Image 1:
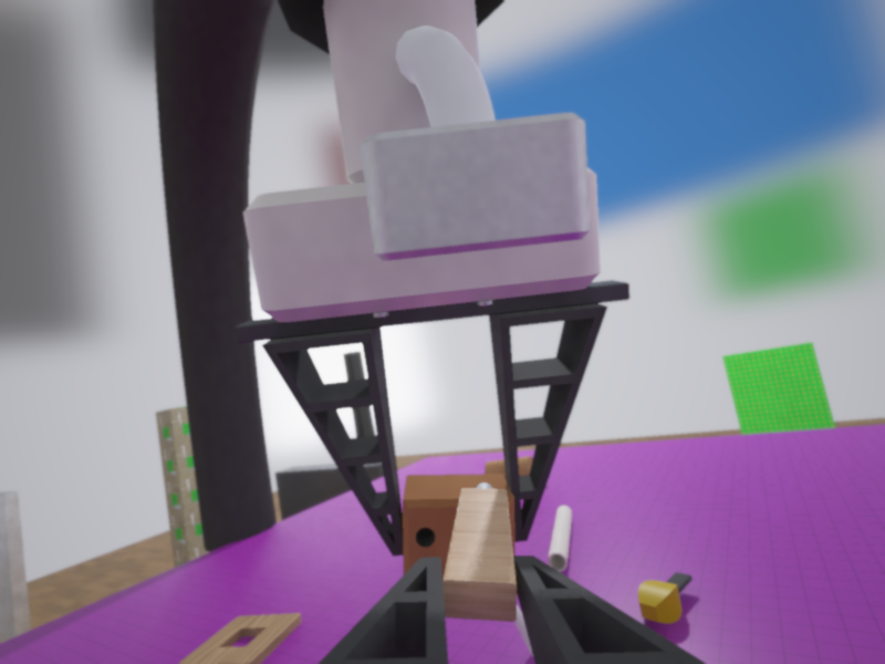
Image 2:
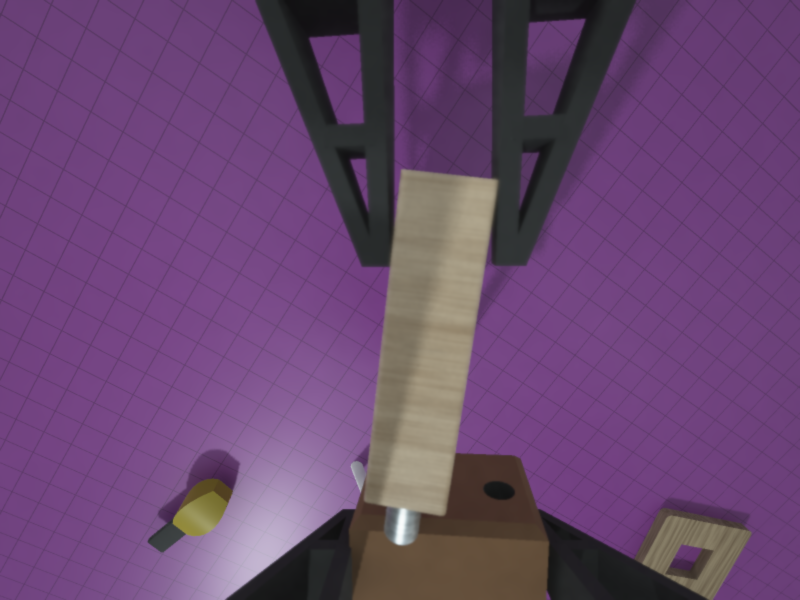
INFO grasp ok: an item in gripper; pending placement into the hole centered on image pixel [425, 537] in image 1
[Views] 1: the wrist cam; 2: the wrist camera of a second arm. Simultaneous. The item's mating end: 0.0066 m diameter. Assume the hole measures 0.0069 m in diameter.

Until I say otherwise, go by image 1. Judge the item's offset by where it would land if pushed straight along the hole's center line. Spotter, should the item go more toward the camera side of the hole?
No

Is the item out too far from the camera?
No

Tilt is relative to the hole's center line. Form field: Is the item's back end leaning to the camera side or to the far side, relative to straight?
The back end leans 2° to the camera side.

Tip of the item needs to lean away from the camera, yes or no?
No

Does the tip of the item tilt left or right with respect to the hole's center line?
Right

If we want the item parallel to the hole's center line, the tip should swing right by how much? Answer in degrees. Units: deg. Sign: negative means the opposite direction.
-8

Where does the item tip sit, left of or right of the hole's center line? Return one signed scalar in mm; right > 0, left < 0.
22.7

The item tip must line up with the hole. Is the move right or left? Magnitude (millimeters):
Left, 22.7 mm
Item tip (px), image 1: (484, 492)
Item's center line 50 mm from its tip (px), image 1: (481, 560)
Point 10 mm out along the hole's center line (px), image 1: (425, 551)
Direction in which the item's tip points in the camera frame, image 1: [0.11, 0.02, 0.99]
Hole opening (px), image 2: (498, 490)
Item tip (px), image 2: (400, 532)
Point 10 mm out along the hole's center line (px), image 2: (499, 449)
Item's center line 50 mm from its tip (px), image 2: (435, 279)
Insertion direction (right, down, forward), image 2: [0.02, 0.99, 0.16]
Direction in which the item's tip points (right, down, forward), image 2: [-0.12, 0.97, 0.20]
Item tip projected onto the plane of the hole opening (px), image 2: (400, 534)
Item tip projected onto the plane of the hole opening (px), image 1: (484, 491)
